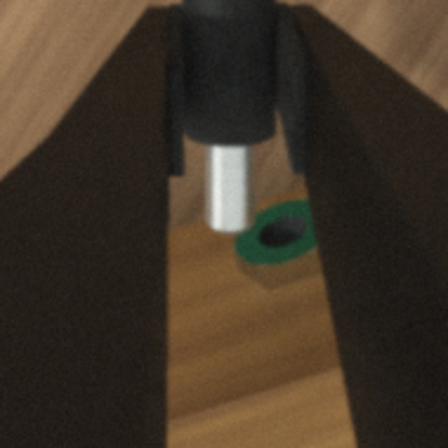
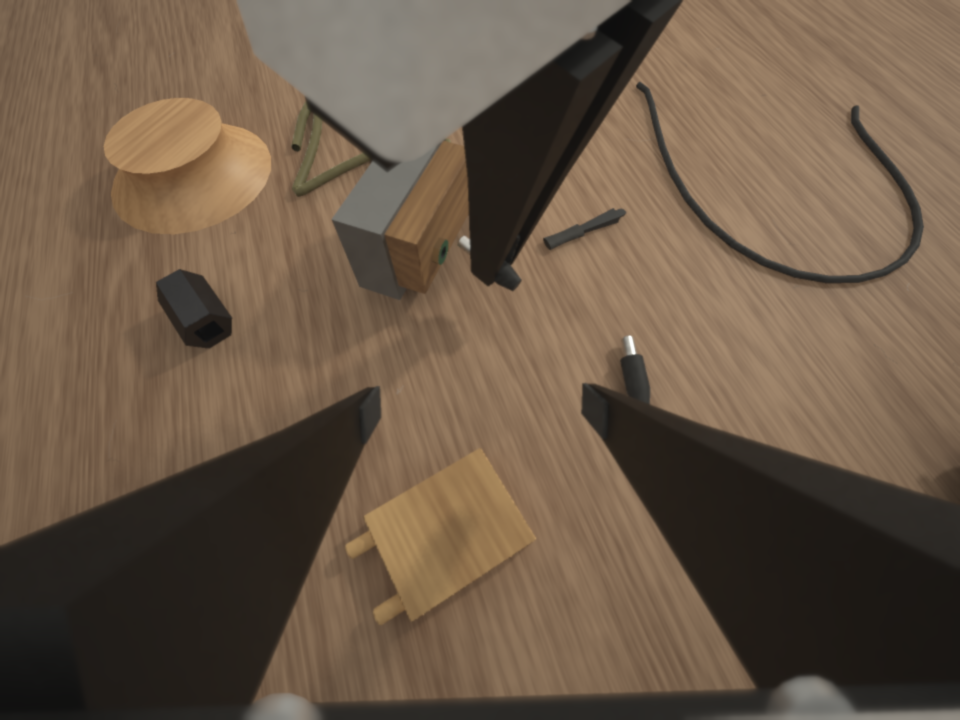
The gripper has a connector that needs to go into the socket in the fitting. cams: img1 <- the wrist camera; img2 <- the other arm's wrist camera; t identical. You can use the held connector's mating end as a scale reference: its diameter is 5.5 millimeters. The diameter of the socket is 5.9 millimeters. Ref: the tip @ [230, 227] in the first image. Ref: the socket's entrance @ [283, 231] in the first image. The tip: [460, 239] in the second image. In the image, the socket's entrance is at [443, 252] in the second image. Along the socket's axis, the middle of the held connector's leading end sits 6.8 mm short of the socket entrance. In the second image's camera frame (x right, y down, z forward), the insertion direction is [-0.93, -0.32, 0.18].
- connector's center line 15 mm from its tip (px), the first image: [229, 95]
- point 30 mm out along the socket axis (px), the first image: [197, 6]
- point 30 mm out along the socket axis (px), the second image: [504, 271]
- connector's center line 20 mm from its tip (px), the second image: [494, 267]
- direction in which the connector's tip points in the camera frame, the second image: [-0.75, -0.64, 0.15]
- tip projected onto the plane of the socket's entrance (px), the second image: [446, 235]
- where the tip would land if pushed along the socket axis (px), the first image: [250, 276]

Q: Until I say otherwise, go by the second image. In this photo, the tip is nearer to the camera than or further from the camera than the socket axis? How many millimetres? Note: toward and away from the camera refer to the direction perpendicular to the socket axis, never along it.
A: 2.3 mm nearer

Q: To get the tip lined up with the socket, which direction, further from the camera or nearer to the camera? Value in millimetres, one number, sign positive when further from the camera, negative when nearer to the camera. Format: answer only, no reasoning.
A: +2.3

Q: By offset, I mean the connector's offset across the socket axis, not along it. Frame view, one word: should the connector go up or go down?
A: down

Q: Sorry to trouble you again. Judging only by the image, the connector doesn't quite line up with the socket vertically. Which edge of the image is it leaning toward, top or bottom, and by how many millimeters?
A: Top, 7.5 mm

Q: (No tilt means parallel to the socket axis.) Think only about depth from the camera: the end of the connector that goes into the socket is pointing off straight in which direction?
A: Away from the camera

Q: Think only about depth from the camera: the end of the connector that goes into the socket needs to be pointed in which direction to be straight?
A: Toward the camera

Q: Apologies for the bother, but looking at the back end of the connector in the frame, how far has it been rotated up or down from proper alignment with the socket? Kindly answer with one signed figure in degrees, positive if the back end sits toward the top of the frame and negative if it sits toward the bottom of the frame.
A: -21°

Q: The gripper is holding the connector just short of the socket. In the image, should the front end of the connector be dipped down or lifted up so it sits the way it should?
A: down
